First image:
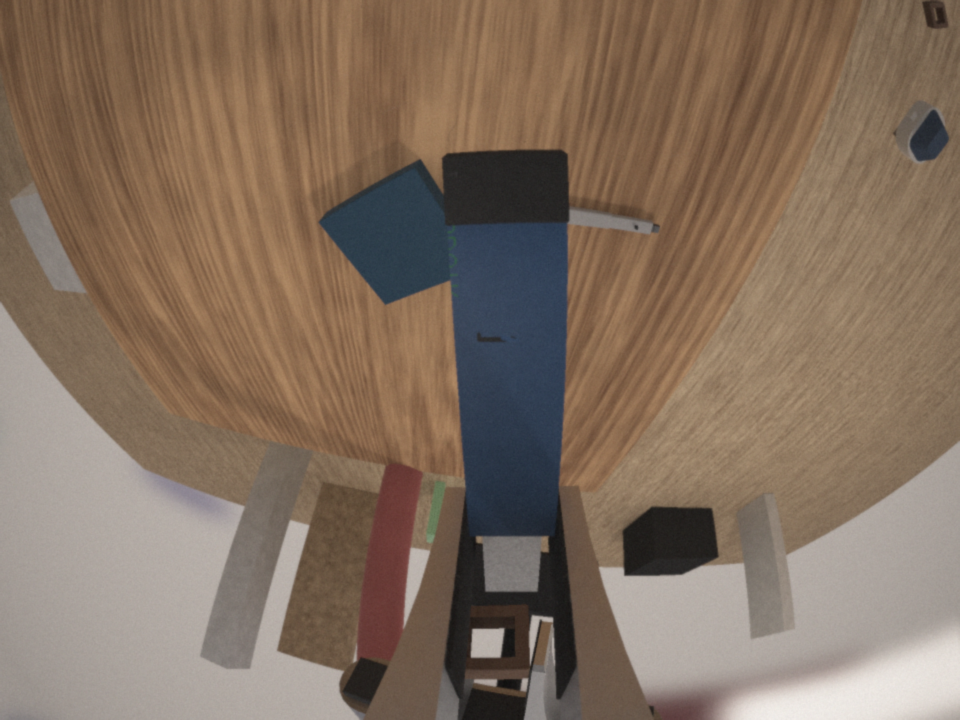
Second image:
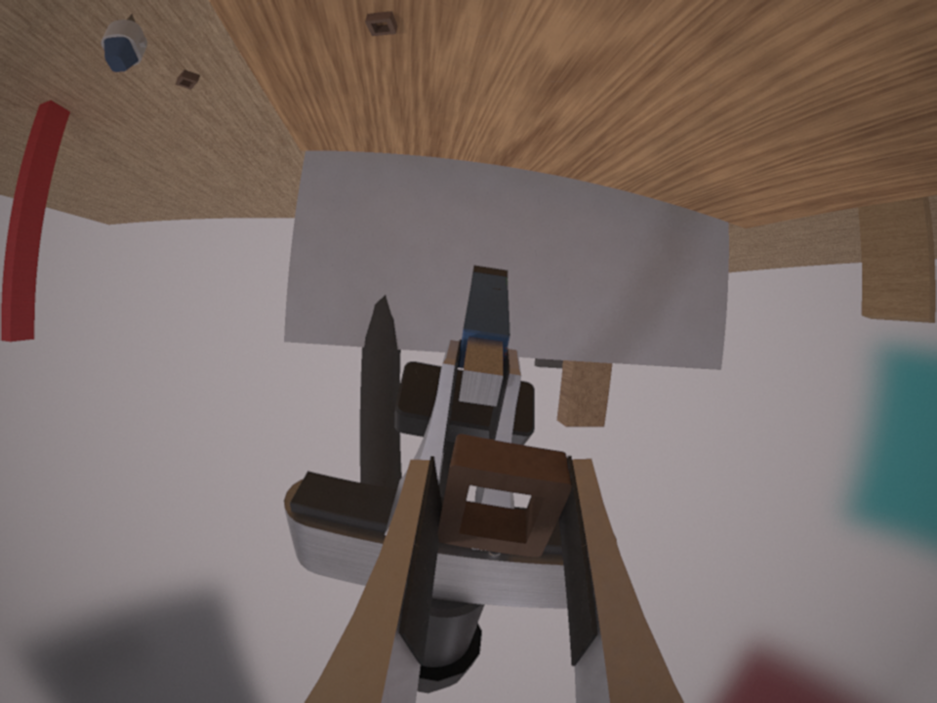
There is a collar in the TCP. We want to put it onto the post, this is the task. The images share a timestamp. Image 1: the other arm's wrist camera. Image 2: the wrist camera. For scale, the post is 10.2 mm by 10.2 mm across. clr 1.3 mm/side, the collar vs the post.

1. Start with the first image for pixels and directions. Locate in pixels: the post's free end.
x=511, y=572
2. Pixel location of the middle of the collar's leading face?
x=491, y=636
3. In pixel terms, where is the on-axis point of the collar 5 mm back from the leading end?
x=492, y=643
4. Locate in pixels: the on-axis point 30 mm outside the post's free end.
x=510, y=641
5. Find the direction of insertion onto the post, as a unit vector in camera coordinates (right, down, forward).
[-0.04, -0.93, -0.36]
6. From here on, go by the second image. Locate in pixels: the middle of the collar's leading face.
x=501, y=483
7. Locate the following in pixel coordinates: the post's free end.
x=480, y=388
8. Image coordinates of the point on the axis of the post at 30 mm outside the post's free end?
x=473, y=476
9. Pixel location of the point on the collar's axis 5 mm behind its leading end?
x=500, y=501
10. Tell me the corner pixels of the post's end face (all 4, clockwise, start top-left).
x=463, y=370, x=502, y=375, x=496, y=406, x=459, y=400
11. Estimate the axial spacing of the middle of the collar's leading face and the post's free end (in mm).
33.9
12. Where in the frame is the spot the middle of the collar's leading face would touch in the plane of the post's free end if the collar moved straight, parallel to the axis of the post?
x=502, y=380
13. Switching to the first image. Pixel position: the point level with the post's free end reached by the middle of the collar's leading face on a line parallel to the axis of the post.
x=487, y=559
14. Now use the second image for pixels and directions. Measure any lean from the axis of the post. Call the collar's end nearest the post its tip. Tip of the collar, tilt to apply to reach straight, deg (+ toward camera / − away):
8°
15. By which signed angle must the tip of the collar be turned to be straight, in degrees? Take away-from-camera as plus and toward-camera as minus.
-8°
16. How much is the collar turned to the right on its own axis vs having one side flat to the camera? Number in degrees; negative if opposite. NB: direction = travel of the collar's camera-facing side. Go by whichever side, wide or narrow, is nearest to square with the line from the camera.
10
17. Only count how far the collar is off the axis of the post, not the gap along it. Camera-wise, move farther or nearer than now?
Farther
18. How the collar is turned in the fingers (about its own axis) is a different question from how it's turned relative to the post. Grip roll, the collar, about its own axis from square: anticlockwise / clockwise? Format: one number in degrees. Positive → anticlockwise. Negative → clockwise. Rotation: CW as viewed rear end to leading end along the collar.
-12
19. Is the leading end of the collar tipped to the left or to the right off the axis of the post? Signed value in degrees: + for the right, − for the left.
2
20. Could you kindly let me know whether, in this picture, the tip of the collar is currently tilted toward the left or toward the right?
The tip is tilted toward the right.
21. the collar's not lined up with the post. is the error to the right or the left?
to the right
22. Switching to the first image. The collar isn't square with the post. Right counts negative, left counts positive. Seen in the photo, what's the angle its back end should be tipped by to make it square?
3°
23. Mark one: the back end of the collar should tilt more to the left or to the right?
left
